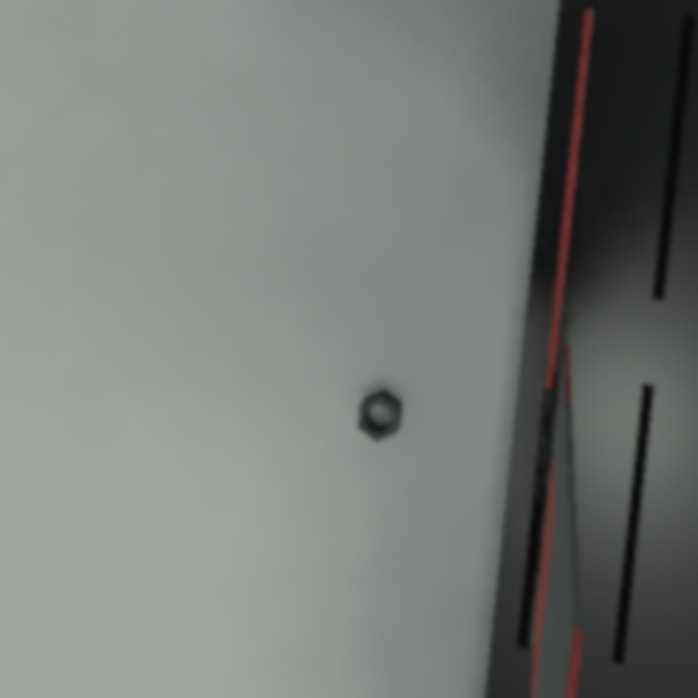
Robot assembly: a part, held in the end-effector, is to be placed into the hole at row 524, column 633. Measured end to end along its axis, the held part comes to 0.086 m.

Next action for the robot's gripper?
Tilt the part's rear end 3° left, pivoting on its tip. Move the part 15.7 mm right and 9.6 mm to the far side. Then slide it straight in.

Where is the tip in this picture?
[551, 484]

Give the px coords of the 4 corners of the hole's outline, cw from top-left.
[642, 383], [655, 384], [624, 664], [611, 662]

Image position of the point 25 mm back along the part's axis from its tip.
[551, 557]

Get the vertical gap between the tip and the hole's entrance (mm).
5.0

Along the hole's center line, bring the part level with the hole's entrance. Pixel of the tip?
[552, 471]
